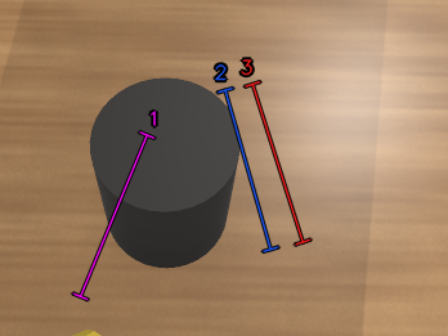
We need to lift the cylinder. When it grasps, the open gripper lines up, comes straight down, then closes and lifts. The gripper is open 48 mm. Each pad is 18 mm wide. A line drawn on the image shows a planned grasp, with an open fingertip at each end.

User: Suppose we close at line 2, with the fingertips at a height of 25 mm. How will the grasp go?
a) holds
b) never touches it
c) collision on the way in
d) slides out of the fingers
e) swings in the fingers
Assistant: d
